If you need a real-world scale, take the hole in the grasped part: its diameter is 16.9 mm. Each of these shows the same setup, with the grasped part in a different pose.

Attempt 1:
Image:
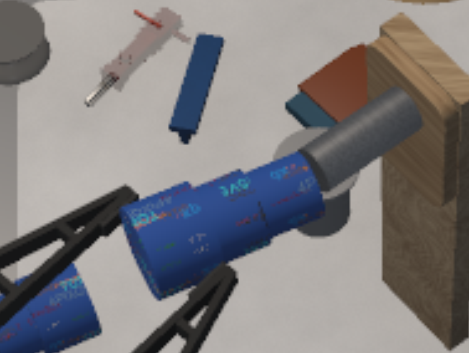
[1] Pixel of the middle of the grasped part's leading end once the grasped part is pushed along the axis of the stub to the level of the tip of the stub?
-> (318, 178)
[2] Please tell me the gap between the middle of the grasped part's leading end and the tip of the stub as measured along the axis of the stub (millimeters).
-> 3.4

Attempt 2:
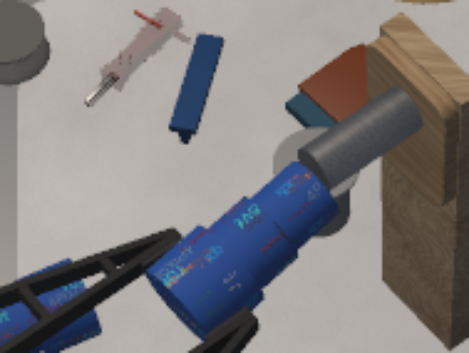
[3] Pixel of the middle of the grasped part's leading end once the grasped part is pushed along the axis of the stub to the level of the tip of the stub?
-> (320, 184)
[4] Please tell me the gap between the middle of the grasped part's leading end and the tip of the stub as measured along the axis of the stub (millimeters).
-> 1.9

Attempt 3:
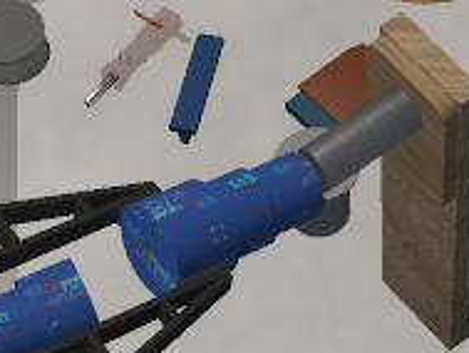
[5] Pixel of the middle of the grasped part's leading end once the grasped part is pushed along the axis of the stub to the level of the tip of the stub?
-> (316, 175)
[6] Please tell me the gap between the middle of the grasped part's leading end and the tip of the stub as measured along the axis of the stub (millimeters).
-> 5.3

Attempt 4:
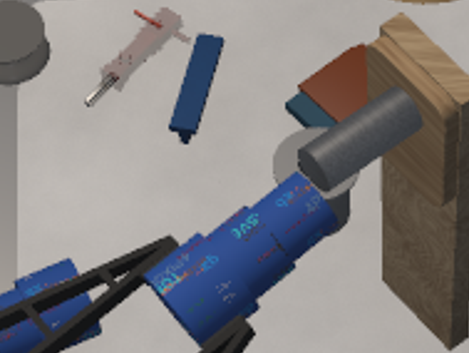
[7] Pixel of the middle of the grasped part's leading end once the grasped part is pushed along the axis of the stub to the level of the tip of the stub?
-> (323, 194)
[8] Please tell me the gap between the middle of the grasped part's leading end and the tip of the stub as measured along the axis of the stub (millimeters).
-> 2.3

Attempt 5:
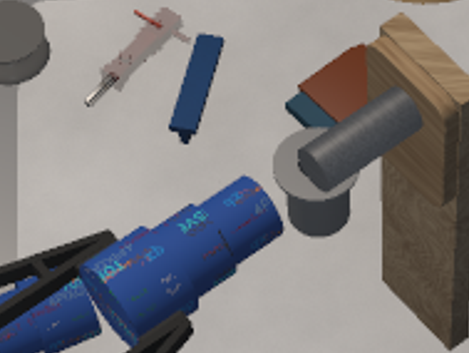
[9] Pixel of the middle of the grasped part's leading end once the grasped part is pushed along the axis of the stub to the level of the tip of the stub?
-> (313, 170)
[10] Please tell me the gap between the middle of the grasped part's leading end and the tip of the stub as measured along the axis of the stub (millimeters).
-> 20.2

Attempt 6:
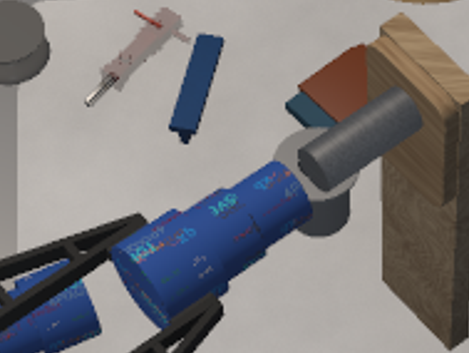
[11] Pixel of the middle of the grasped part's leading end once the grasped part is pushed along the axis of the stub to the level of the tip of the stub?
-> (313, 175)
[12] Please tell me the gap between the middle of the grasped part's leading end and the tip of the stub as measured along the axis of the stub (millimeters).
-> 8.9

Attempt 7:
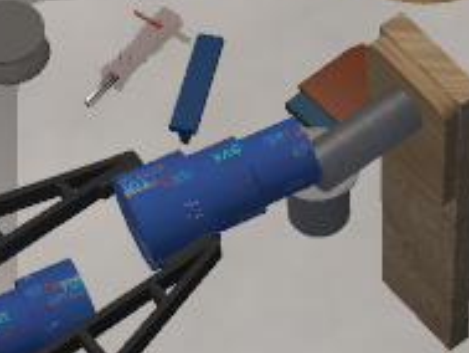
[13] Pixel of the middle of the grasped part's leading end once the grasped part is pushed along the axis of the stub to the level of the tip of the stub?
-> (311, 145)
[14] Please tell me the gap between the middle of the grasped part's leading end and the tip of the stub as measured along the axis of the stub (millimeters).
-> 2.4
